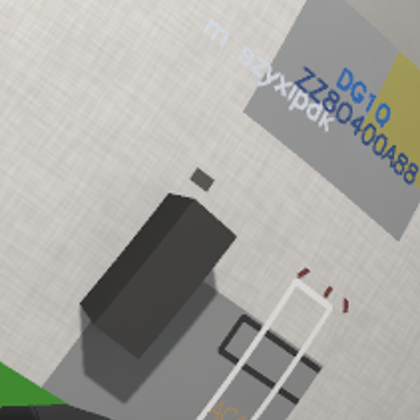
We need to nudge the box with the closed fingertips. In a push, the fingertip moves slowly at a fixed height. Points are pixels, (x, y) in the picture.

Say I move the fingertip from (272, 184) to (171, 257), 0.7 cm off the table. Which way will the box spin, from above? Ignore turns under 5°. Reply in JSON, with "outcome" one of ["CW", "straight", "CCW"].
{"outcome": "straight"}
